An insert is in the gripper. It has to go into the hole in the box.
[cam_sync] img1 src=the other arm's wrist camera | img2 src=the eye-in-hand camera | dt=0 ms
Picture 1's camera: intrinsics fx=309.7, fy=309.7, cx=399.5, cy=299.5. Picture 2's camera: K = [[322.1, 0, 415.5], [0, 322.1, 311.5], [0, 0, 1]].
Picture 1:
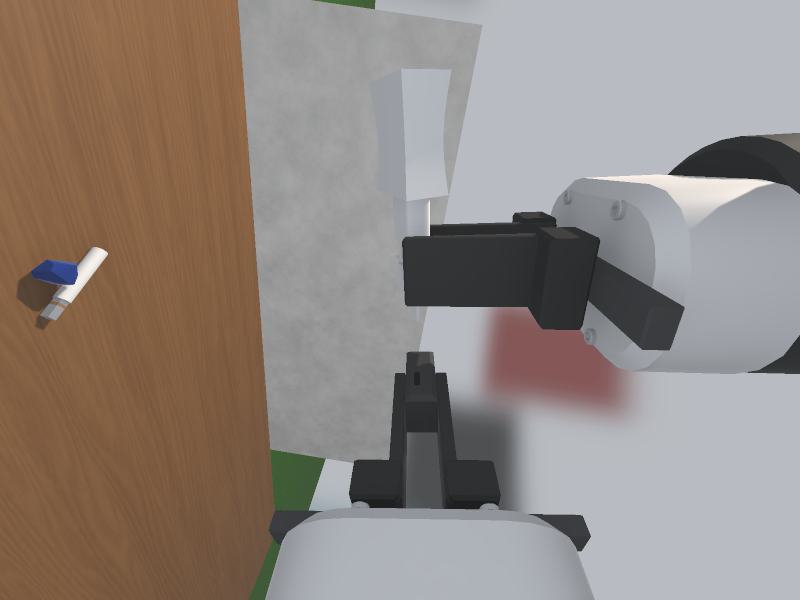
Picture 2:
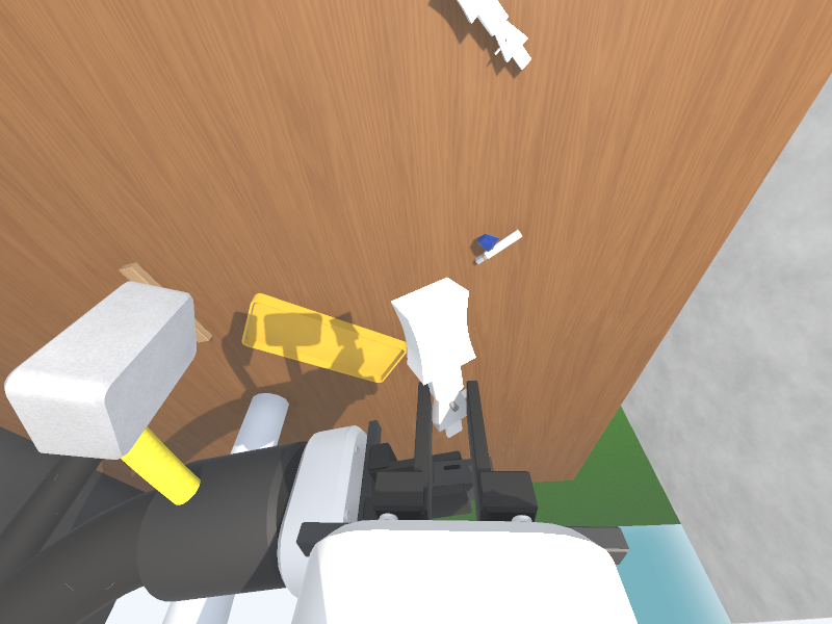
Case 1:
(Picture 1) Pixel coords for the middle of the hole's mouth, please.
(417, 378)
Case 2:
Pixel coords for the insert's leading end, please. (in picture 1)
(414, 315)
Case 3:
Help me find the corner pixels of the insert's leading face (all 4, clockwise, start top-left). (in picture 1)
(407, 311), (412, 310), (421, 319), (416, 321)
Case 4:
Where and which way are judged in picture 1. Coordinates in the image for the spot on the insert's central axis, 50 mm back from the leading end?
(409, 176)
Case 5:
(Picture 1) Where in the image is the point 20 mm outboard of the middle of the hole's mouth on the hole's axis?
(415, 337)
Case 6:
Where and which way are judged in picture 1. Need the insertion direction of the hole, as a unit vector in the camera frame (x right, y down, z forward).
[0.05, 0.90, 0.44]
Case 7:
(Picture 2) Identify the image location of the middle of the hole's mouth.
(452, 467)
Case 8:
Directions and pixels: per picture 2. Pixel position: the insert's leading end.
(454, 432)
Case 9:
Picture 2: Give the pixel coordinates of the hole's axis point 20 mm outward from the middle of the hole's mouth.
(449, 444)
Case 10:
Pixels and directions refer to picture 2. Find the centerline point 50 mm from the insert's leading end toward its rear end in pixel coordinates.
(439, 352)
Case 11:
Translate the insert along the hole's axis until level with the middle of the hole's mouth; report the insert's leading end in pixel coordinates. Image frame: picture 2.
(458, 466)
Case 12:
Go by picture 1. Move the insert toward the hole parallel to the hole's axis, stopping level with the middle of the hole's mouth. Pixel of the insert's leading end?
(416, 373)
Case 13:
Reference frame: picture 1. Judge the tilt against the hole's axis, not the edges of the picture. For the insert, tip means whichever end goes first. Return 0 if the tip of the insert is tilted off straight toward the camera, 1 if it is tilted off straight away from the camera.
1
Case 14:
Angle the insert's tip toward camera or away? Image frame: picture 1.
toward
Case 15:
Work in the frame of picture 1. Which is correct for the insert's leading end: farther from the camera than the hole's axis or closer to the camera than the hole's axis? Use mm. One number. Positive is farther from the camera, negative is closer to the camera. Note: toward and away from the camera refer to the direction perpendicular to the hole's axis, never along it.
3.2
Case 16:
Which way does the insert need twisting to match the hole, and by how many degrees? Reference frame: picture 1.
Clockwise, 27°
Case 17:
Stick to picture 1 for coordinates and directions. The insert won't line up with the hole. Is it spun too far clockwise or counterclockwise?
It's spun 27° too far counterclockwise.
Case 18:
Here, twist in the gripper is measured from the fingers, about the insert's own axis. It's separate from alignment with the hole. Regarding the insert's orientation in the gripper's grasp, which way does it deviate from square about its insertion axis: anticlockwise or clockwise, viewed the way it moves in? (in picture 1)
Anticlockwise
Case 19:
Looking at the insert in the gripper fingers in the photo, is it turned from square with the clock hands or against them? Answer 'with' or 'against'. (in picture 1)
against
